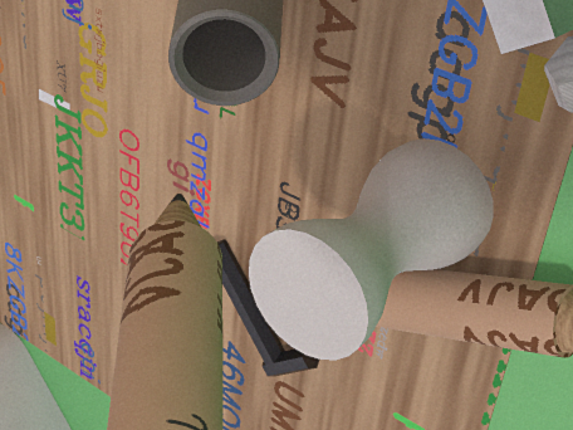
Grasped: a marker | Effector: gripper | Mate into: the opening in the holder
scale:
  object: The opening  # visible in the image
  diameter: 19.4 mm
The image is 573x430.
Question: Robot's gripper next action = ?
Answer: Swing the marker's tail end 3° left and 10° away from the camera, pivoting on its leading end. Move the marker 5.5 mm right and 11.0 mm toward the camera. Then push it straight in.
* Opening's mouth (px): [223, 60]
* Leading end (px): [179, 197]
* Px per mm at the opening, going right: 4.3
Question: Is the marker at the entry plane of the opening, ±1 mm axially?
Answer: No
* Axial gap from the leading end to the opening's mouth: 37.4 mm
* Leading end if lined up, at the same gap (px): [210, 160]
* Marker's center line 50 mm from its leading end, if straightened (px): [152, 374]
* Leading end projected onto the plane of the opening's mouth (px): [194, 96]
